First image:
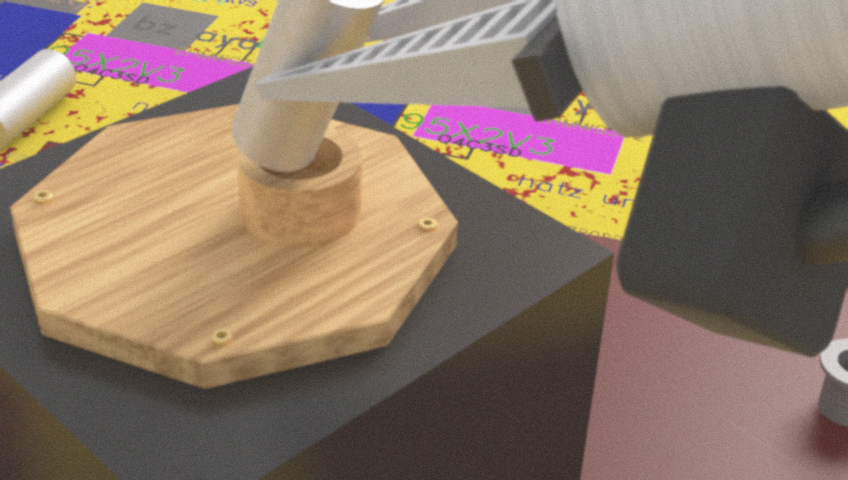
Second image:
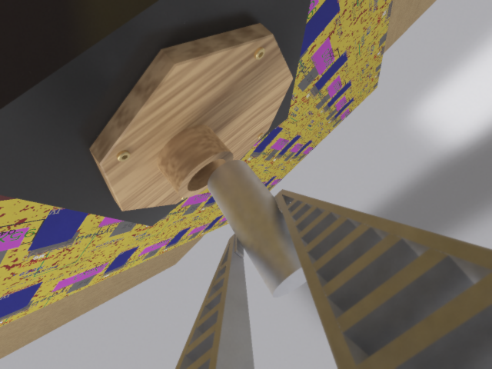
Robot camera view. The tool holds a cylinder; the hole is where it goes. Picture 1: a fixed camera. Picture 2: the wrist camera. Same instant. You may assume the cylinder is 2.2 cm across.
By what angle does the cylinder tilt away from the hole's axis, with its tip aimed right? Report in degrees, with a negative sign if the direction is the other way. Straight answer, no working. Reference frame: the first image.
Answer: -18

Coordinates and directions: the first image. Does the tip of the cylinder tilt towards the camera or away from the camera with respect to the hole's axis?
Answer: away

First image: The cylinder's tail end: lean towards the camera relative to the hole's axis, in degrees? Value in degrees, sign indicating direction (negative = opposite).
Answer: 13

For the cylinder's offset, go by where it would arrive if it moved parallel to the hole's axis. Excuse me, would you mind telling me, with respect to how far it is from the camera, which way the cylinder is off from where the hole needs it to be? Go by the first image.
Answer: Too near the camera

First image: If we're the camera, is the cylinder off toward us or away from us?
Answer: toward us
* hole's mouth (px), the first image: [299, 155]
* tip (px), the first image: [274, 138]
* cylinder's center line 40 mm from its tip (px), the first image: [323, 19]
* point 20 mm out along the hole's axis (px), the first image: [297, 87]
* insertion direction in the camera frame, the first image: [-0.04, 0.81, 0.59]
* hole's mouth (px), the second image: [207, 175]
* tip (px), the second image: [229, 178]
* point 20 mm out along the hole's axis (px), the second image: [233, 207]
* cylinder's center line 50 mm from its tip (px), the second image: [292, 269]
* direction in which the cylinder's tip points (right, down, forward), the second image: [-0.48, -0.65, 0.59]
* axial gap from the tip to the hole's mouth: 8 mm
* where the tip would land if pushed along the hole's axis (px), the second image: [219, 166]
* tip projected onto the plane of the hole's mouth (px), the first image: [275, 164]
